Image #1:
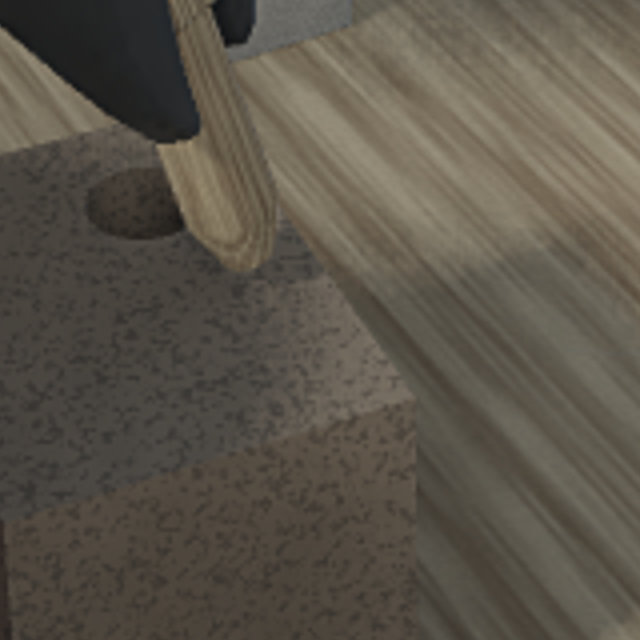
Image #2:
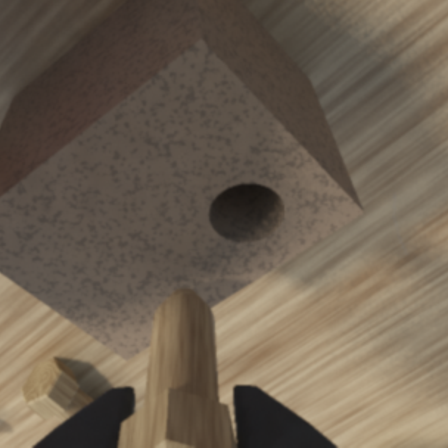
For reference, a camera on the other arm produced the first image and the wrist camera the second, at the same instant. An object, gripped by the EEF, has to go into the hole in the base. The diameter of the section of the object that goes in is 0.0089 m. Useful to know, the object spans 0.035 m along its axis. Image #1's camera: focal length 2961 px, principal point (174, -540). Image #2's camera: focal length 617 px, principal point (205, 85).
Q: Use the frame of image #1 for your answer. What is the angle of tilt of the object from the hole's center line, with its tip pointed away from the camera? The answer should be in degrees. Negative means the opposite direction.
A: -4

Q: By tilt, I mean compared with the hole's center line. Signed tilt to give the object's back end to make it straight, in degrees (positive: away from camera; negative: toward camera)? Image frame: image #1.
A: -4°

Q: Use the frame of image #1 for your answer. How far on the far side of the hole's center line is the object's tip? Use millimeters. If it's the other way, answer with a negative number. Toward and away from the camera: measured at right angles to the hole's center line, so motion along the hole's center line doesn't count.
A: -13.5

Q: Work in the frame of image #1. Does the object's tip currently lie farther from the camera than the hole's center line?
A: No

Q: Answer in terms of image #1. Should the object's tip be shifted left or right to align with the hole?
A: Left

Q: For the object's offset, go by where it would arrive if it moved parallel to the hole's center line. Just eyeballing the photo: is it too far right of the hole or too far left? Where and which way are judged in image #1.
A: It's too far right.

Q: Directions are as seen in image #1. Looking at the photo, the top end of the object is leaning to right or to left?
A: left

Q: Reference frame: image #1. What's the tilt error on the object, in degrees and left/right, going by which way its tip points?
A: 16° right
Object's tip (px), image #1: (249, 254)
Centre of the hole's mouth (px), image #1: (143, 203)
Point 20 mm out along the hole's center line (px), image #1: (134, 25)
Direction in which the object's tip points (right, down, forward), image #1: [0.31, 0.90, 0.30]
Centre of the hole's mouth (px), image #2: (246, 213)
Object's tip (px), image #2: (184, 302)
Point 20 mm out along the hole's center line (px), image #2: (264, 325)
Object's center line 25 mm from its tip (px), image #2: (181, 426)
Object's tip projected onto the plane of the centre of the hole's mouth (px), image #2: (184, 282)
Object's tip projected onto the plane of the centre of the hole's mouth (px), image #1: (250, 289)

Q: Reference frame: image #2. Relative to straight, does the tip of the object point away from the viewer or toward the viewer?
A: away
